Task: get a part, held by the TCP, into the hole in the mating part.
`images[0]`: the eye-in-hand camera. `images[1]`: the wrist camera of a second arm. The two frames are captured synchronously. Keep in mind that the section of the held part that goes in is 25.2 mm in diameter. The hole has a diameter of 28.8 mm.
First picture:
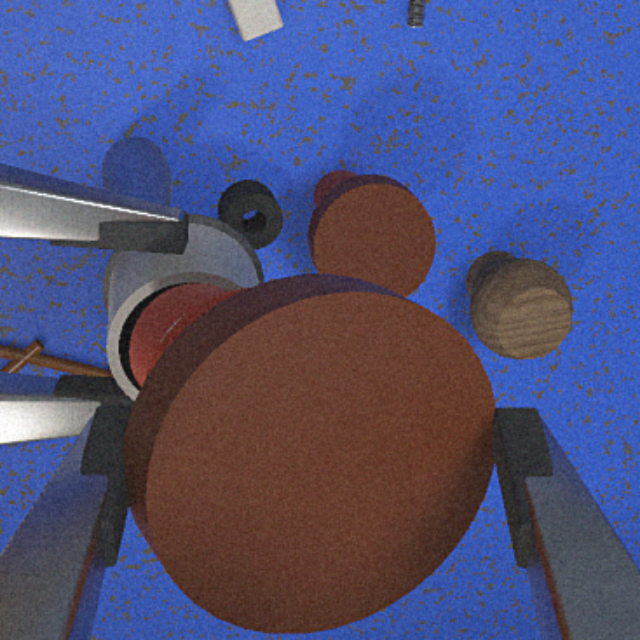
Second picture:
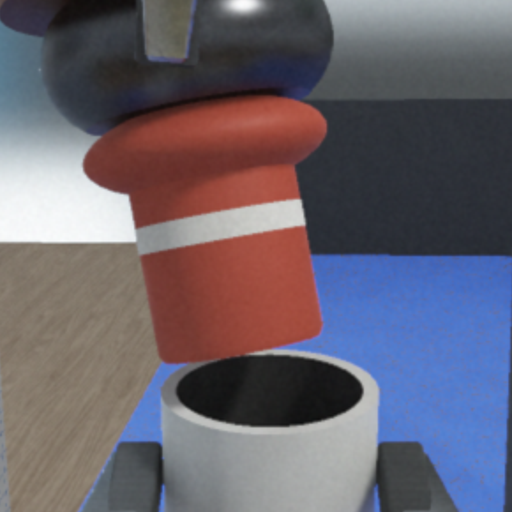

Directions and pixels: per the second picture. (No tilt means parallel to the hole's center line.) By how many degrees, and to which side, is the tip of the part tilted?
10° to the right
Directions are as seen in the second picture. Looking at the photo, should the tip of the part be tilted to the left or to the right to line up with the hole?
To the left.
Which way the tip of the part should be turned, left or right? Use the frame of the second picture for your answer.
It should be turned to the left.
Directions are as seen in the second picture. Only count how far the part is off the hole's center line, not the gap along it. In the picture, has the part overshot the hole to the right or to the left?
It has overshot to the left.
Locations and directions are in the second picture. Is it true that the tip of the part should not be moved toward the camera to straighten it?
Yes
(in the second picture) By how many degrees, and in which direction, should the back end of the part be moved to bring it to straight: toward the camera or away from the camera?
16°, toward the camera
